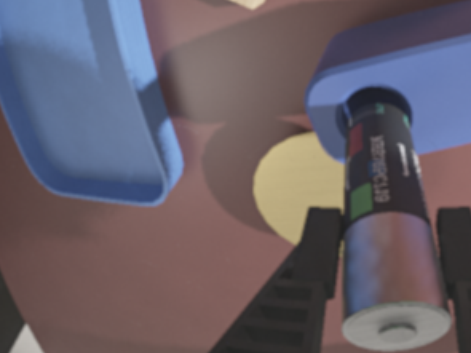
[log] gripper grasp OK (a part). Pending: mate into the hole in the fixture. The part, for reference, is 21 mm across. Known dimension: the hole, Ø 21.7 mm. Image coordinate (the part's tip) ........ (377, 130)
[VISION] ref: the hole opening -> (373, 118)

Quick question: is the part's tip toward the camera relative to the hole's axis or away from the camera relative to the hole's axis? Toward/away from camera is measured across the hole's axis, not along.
away
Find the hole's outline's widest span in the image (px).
66 px
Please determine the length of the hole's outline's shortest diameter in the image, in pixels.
58 px
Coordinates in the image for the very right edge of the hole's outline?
(407, 120)
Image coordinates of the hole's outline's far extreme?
(372, 146)
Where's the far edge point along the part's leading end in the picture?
(376, 156)
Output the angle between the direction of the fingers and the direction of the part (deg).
4.7°
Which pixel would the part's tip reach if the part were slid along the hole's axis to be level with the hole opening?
(377, 129)
